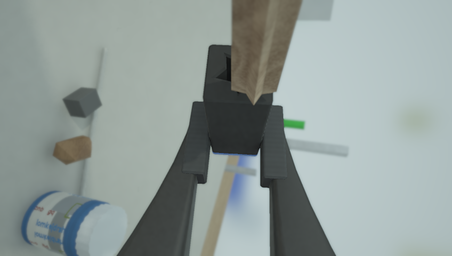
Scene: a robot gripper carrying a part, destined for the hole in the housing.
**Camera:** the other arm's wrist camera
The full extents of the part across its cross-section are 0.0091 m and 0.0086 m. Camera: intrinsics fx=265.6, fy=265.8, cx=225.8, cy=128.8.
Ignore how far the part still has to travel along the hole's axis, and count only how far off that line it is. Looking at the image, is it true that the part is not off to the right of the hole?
No
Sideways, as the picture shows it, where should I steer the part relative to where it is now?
Further left
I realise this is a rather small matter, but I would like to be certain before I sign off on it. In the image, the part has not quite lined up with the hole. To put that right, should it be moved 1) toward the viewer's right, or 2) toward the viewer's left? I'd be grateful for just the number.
2
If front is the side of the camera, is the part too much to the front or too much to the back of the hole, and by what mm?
Too much to the front, 5.0 mm.
